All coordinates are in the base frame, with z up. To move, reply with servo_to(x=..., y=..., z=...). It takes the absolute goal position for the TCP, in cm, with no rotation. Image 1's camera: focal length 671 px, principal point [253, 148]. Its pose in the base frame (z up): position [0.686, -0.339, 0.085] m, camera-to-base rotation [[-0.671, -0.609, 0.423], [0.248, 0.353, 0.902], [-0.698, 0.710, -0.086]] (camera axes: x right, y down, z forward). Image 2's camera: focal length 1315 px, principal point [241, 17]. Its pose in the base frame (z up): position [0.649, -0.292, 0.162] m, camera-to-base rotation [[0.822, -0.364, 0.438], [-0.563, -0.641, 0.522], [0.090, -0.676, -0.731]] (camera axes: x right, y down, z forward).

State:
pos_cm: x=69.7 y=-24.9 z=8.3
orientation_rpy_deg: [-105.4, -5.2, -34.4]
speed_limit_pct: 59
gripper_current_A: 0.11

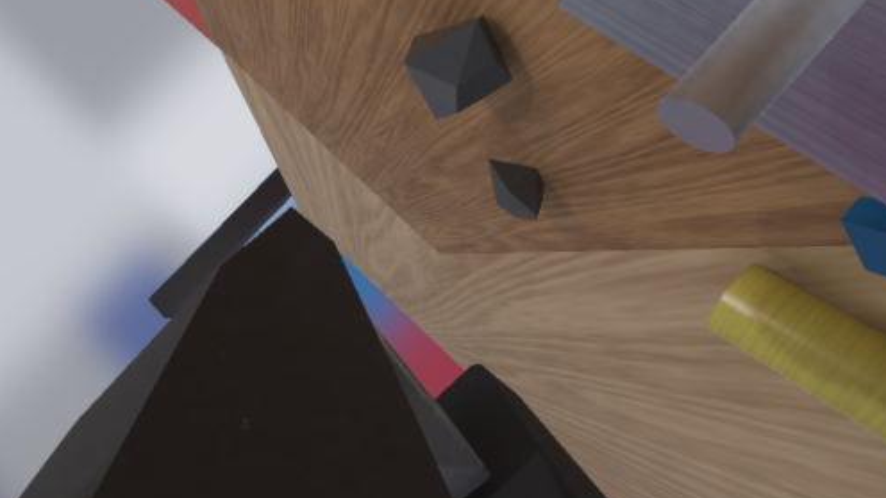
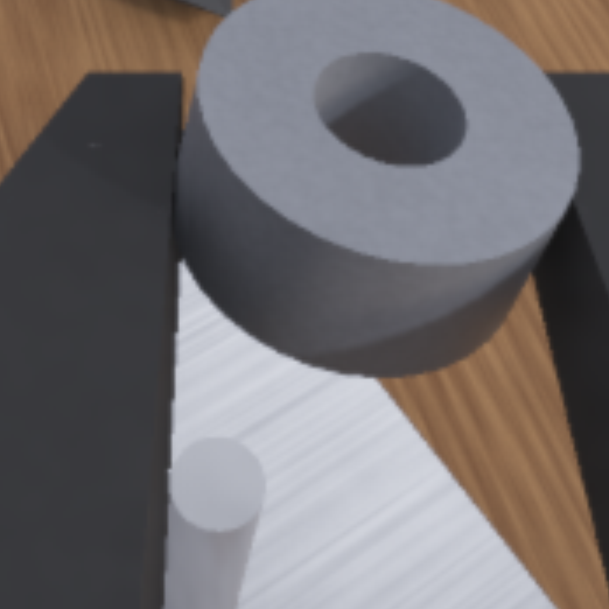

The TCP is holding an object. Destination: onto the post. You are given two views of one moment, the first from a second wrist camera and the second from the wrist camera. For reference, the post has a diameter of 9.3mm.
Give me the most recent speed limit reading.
59%
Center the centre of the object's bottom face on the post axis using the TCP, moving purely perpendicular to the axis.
servo_to(x=69.2, y=-24.6, z=8.3)
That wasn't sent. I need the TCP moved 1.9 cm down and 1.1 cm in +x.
servo_to(x=70.8, y=-24.9, z=6.4)
